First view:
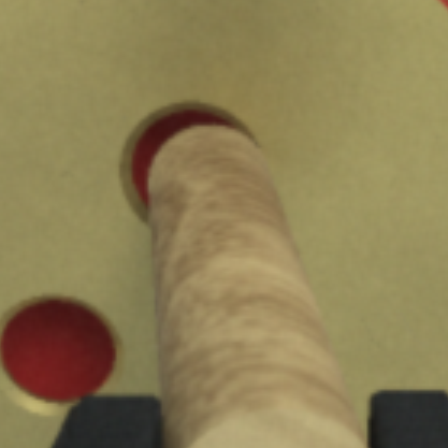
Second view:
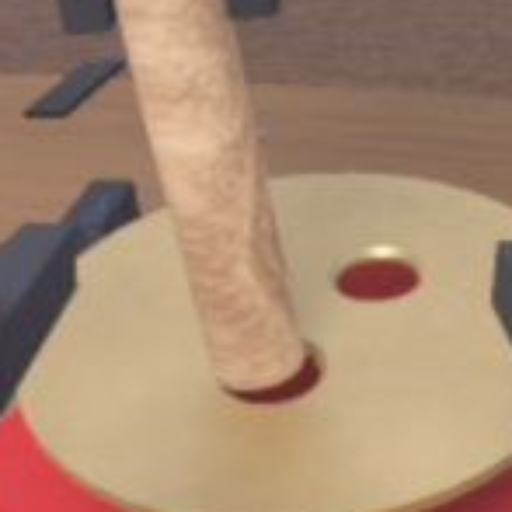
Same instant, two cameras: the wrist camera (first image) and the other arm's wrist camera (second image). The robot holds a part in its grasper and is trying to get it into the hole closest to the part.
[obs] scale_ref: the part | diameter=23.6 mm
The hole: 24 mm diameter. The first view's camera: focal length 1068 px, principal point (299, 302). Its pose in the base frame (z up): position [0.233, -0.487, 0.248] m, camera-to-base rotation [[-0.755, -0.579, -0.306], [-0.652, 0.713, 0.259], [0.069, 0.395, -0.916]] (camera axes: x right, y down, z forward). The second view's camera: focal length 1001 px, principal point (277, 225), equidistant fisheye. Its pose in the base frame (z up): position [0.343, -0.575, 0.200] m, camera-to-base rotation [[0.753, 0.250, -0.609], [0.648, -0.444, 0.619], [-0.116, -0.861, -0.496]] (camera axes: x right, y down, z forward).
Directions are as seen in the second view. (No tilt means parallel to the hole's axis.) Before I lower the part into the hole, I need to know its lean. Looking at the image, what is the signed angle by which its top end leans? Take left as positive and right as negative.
4°
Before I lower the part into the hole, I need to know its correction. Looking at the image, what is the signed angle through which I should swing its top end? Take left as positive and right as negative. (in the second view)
-4°
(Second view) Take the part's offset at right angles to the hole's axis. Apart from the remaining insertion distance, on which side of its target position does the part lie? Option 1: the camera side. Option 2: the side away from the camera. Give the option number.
2
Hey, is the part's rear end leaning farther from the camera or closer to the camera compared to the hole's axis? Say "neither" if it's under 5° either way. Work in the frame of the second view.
neither
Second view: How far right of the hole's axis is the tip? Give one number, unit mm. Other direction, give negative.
-3
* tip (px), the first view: (209, 183)
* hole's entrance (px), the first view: (192, 173)
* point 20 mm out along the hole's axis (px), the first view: (189, 205)
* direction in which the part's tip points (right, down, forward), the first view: [-0.14, -0.44, 0.89]
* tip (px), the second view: (258, 361)
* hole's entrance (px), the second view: (272, 368)
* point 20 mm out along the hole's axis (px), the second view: (262, 303)
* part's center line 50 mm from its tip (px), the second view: (214, 182)
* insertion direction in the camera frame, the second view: [0.12, 0.86, 0.50]
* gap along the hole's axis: 1 mm
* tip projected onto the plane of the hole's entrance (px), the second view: (259, 365)
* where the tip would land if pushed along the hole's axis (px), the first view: (209, 181)
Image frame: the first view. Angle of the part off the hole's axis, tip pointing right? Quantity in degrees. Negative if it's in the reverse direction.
-5
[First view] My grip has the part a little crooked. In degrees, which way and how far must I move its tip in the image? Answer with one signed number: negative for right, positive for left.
-5°
